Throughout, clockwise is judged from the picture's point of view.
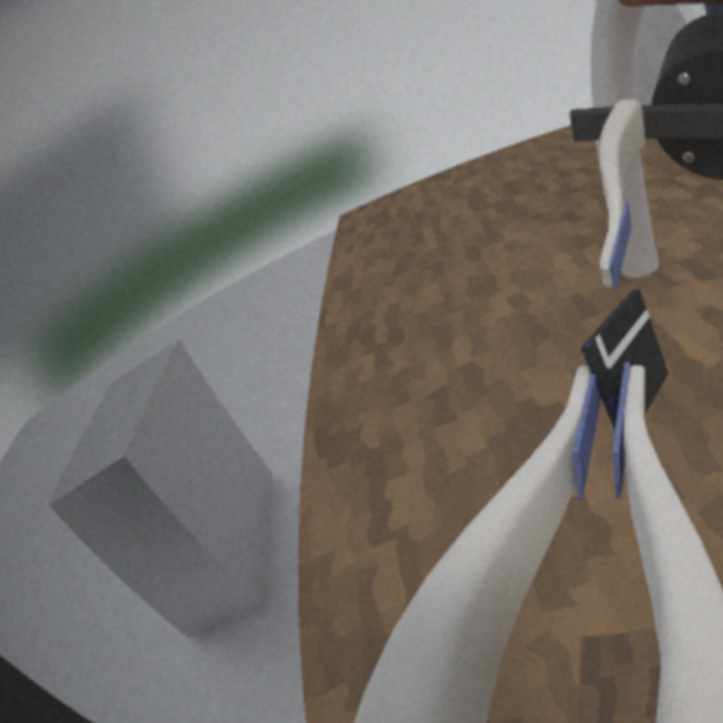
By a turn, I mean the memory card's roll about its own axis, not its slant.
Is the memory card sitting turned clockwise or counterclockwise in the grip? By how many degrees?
18° counterclockwise

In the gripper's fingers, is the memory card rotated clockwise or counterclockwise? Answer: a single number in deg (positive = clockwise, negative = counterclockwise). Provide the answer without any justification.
-18
